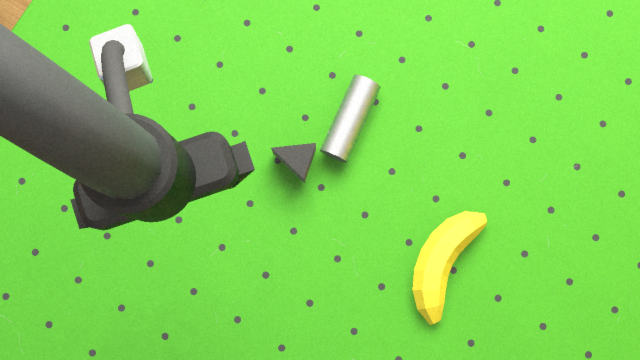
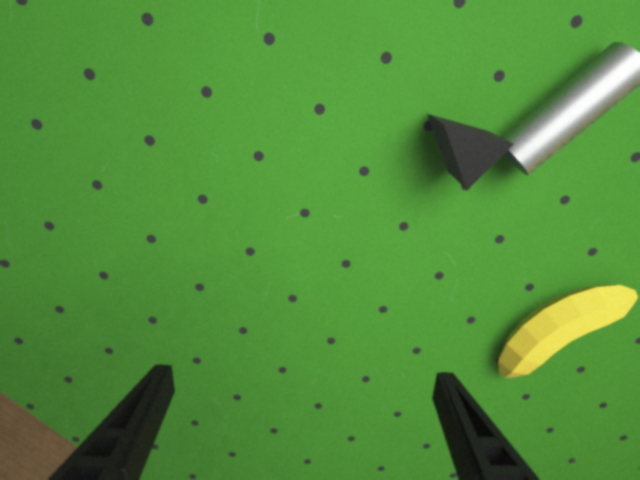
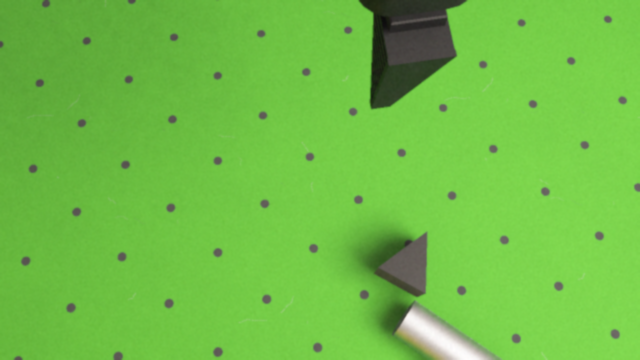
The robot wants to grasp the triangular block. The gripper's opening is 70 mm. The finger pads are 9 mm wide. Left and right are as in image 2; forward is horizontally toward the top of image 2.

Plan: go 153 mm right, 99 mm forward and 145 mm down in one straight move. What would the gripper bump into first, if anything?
Nothing
